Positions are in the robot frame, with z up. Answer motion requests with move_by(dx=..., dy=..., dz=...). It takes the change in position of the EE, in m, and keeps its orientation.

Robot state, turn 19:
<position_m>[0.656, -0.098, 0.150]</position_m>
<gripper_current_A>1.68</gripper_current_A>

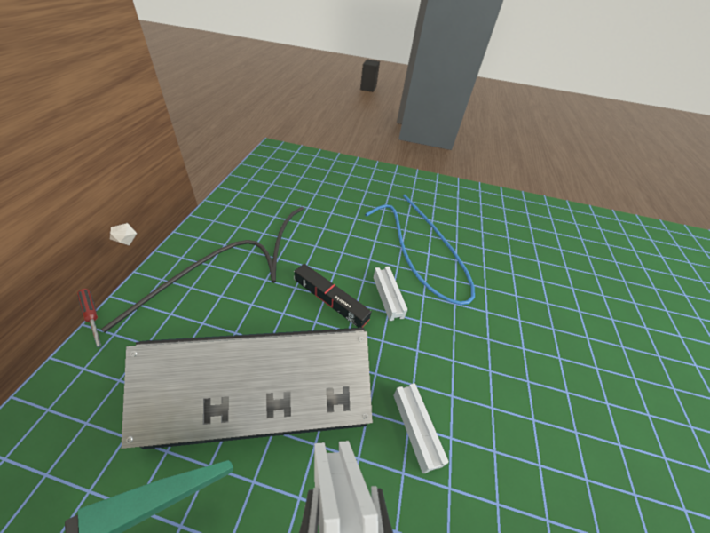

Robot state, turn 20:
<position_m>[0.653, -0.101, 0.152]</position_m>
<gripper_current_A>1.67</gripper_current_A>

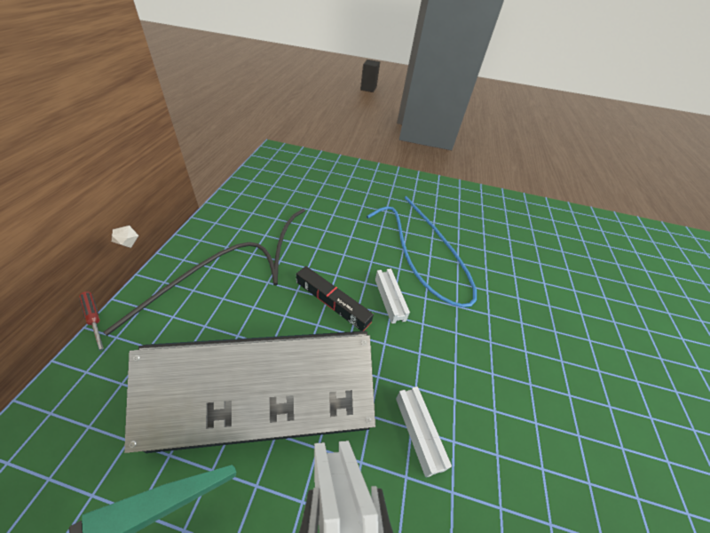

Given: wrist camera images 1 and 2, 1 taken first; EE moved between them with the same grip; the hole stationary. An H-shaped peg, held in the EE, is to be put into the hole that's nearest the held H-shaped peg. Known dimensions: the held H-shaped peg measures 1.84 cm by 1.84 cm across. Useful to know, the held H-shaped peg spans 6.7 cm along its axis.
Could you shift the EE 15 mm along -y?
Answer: move_by(dx=0.000, dy=-0.015, dz=0.000)
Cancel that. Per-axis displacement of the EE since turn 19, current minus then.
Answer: [-0.003, -0.003, 0.002]
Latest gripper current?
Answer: 1.67 A
